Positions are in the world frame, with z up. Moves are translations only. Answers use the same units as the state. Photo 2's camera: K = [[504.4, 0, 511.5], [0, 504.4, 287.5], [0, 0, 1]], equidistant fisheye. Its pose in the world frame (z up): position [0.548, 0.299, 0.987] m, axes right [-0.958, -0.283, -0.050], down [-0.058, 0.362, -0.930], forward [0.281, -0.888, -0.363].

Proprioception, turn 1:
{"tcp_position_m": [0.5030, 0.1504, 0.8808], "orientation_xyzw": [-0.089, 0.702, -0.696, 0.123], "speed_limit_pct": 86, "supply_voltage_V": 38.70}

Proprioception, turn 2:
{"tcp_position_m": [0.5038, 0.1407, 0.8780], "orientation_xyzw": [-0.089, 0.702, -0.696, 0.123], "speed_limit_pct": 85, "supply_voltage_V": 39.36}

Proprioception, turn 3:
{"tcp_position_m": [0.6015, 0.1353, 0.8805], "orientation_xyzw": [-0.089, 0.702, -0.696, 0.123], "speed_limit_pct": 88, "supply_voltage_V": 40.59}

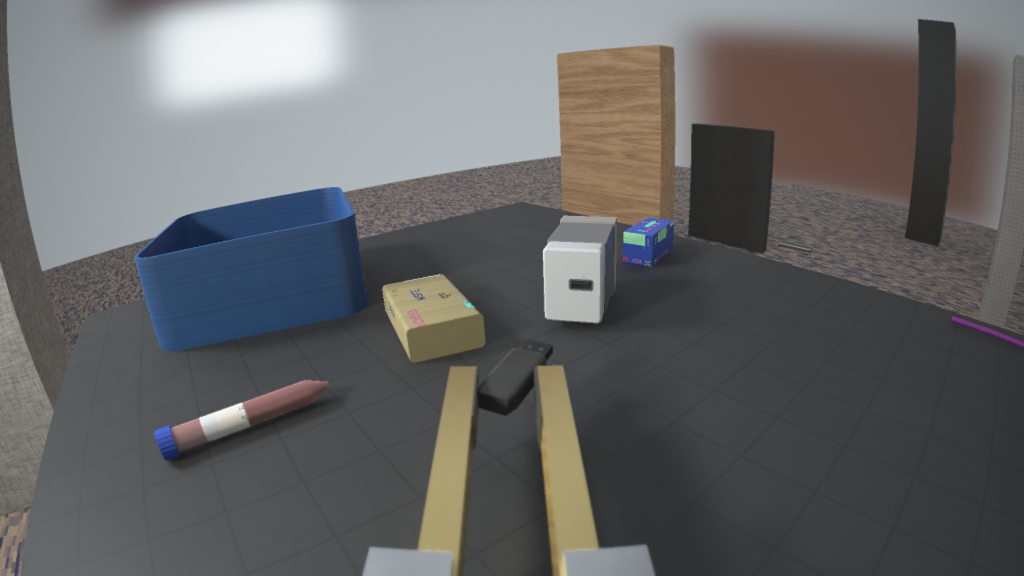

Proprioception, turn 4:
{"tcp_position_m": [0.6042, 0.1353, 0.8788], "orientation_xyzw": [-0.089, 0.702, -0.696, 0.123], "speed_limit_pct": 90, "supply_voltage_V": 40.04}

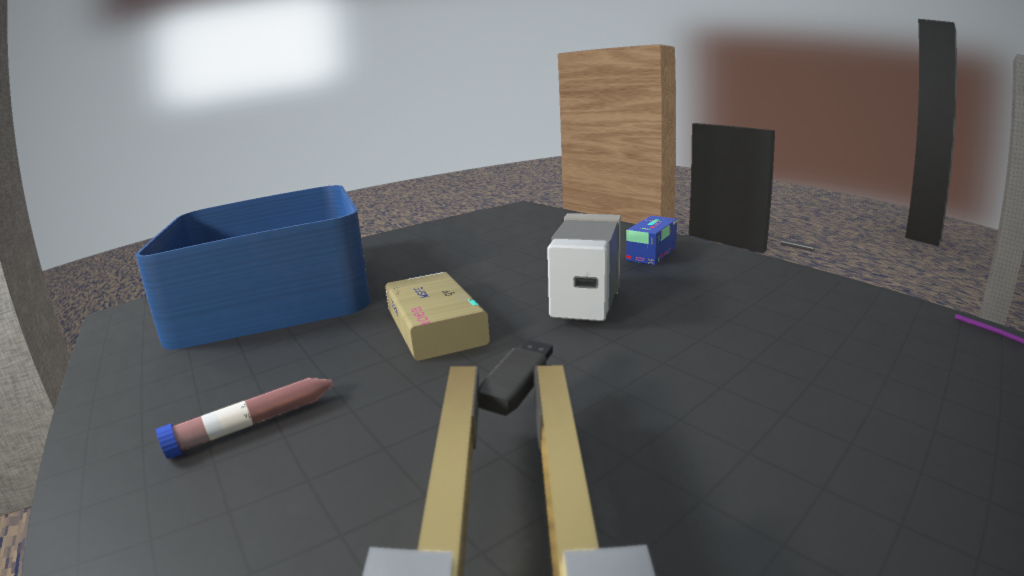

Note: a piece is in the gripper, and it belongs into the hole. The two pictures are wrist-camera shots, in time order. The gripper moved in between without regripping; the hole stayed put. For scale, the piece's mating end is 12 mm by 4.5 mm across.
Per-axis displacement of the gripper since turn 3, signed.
[0.0027, 0.0000, -0.0017]
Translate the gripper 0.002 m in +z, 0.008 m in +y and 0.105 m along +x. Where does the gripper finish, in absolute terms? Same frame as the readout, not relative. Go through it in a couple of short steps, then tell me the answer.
Now at [0.6042, 0.1353, 0.8788]
Move by [0.1050, 0.0080, 0.0020]
x: 0.6042 + 0.1050 = 0.7092
y: 0.1353 + 0.0080 = 0.1433
z: 0.8788 + 0.0020 = 0.8808
So: [0.7092, 0.1433, 0.8808]
